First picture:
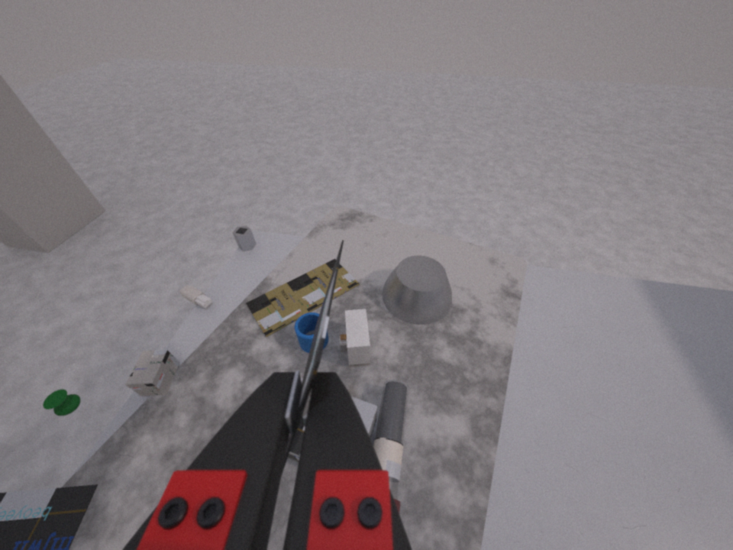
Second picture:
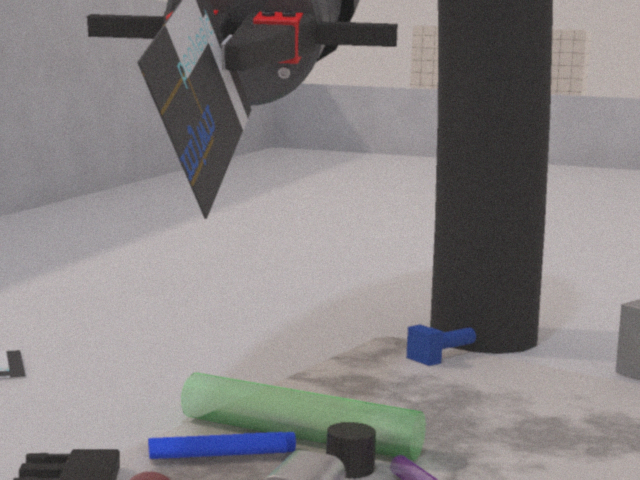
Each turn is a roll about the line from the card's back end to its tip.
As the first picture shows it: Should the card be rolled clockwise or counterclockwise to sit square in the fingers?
Counterclockwise
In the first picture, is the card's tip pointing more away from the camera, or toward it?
Away
